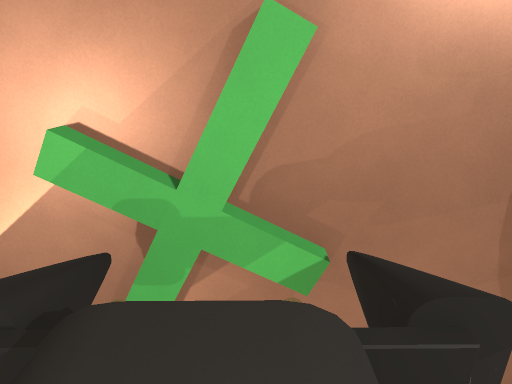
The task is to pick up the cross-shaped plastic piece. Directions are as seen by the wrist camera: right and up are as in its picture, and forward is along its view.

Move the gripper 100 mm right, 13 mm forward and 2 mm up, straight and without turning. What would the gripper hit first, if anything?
The cross-shaped plastic piece
